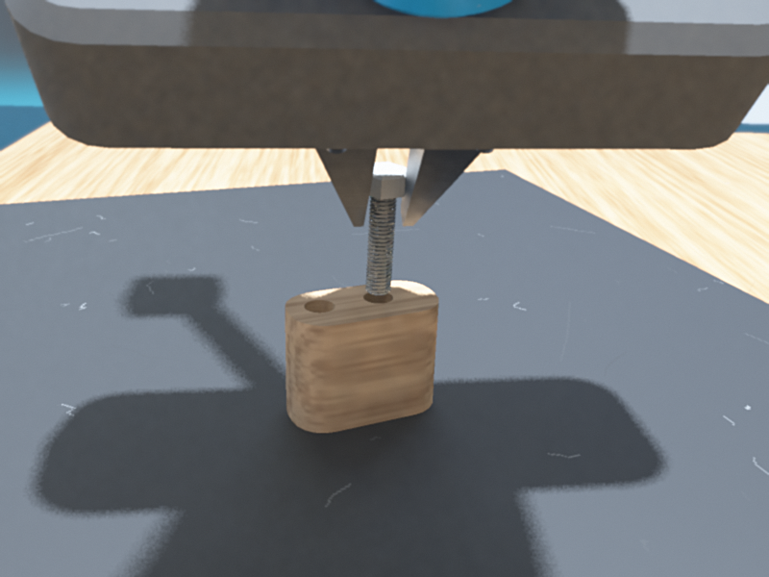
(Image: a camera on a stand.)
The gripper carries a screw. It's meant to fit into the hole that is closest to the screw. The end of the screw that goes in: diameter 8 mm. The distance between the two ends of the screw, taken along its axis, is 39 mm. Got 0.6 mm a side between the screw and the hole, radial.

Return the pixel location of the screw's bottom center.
(378,289)
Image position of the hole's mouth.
(378,297)
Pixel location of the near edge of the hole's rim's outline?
(378,303)
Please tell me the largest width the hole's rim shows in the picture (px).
30 px
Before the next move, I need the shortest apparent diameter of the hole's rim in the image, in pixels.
12 px
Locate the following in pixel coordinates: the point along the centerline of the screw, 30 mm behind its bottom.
(383,197)
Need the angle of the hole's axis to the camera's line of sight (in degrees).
66°
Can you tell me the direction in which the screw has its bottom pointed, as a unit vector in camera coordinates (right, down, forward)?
[-0.05, 0.88, 0.46]
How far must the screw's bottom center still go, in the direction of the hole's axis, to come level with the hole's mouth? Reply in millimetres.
2 mm
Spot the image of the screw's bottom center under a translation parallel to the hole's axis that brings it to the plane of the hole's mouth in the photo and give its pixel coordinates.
(377,295)
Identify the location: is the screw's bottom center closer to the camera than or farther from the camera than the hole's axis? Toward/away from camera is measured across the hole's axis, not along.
farther
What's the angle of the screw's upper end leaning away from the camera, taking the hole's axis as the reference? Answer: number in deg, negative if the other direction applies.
-5
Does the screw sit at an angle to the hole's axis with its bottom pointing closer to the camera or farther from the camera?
farther
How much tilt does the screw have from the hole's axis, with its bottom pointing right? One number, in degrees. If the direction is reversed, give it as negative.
-1
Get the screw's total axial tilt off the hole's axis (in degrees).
5°
